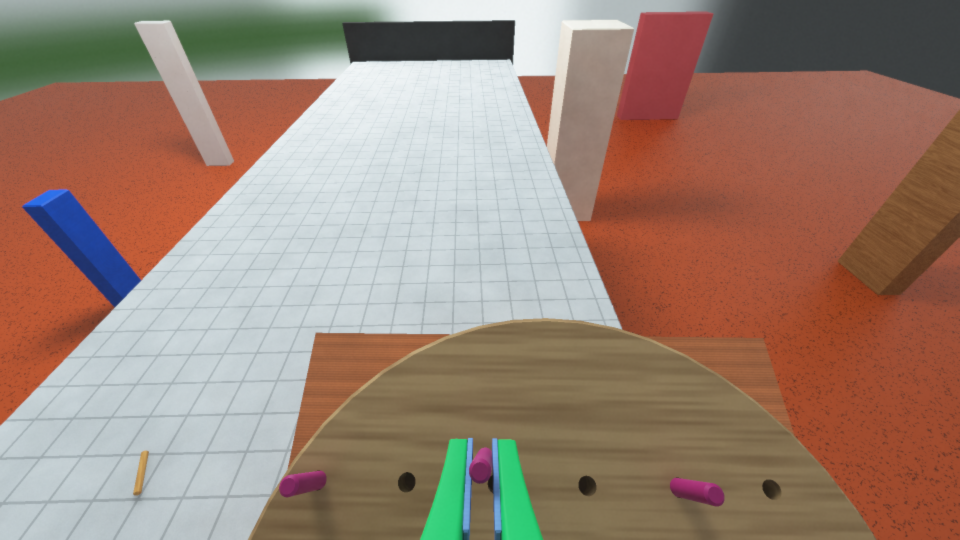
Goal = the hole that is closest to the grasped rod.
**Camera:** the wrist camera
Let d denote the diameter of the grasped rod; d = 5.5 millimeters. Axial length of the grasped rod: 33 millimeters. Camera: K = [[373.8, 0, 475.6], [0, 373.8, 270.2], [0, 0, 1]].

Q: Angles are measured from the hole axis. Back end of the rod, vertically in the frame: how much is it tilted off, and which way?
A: 4.5°, down

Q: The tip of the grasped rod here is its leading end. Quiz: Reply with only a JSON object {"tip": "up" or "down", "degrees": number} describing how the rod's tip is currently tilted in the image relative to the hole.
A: {"tip": "up", "degrees": 4.5}

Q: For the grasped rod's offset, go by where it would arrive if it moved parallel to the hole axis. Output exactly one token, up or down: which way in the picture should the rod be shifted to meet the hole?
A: down

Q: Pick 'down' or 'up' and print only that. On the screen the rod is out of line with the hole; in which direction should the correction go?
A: down

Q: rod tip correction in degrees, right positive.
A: -2.8

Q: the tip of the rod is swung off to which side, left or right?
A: right

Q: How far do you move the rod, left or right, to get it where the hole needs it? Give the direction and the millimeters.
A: 3.6 mm right

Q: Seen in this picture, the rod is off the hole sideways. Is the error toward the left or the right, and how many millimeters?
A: Toward the left, 3.6 mm
